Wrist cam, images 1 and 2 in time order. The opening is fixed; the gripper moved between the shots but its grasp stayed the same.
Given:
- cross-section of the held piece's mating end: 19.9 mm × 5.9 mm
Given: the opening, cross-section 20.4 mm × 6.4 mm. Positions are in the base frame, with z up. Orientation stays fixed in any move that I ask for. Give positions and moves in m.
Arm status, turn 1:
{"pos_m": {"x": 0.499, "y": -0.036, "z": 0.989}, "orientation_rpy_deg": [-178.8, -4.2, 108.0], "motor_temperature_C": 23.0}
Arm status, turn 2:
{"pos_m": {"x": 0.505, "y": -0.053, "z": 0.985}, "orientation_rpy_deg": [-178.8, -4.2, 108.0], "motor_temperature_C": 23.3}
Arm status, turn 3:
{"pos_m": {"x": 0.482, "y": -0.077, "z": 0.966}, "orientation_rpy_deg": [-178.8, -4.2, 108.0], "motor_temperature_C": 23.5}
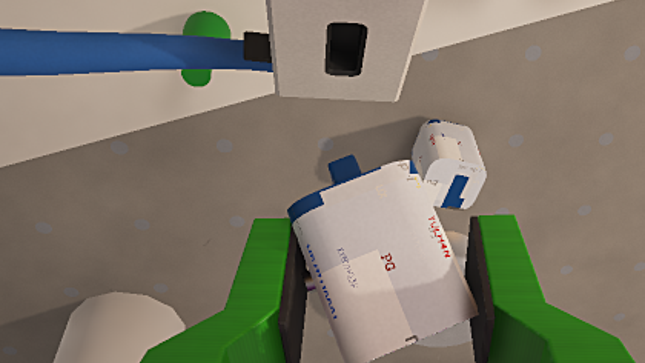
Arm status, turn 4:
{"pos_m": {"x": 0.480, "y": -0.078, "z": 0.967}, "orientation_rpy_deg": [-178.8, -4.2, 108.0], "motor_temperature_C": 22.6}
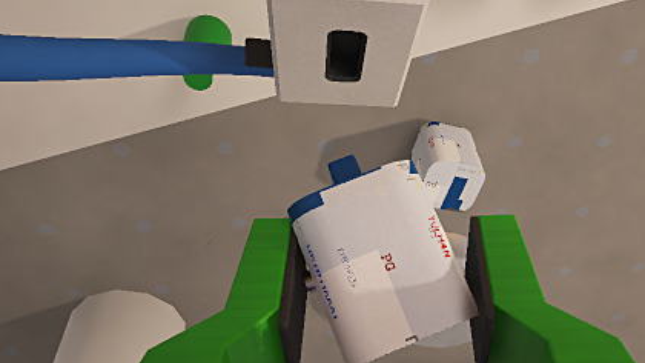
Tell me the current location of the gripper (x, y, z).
{"x": 0.480, "y": -0.078, "z": 0.967}
